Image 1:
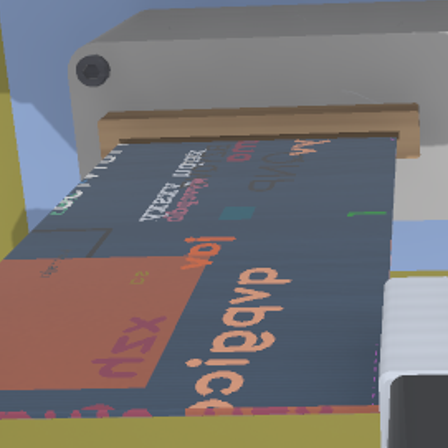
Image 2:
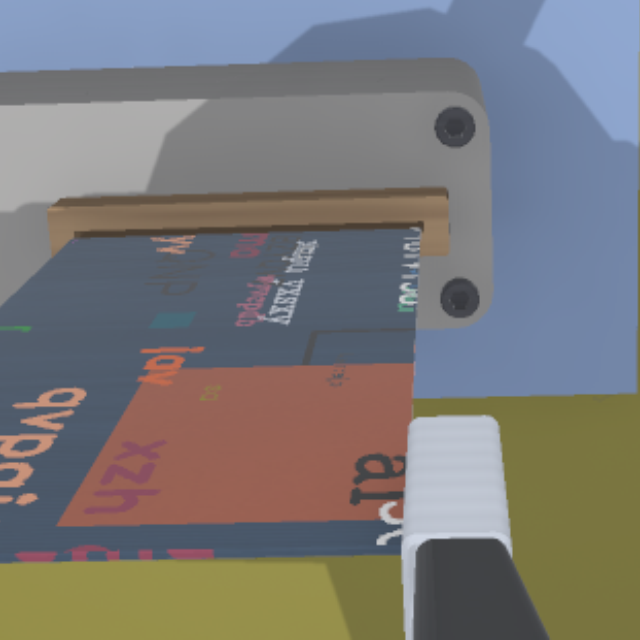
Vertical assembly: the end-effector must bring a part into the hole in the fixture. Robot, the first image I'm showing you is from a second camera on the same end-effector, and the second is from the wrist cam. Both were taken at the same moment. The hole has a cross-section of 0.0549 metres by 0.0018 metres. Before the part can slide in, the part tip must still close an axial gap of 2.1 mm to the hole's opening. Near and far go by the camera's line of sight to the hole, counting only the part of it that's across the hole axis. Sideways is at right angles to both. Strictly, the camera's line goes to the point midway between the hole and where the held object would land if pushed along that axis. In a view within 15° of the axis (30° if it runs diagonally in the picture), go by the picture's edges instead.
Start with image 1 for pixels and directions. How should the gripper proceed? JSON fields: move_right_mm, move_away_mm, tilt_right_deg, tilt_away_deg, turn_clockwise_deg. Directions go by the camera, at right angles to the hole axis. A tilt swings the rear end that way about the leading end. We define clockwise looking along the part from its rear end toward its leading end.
{"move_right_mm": 0.0, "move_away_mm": 0.0, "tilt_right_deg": 0, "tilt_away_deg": 0, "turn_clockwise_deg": 0}
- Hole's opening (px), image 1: (258,139)
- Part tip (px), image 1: (257,142)
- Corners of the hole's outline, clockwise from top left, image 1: (122,138), (396,131), (396,139), (122,147)
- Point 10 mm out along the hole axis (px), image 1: (250,156)
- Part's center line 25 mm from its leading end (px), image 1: (231,190)
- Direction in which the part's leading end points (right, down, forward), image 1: [0.03, -0.23, 0.97]
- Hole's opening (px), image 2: (248,231)
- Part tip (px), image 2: (245,235)
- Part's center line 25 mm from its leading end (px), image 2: (214,292)
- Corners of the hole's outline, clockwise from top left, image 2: (77,231), (419,221), (420,232), (78,241)
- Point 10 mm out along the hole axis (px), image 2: (236,251)
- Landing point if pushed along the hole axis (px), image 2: (248,231)
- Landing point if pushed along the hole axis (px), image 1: (258,139)
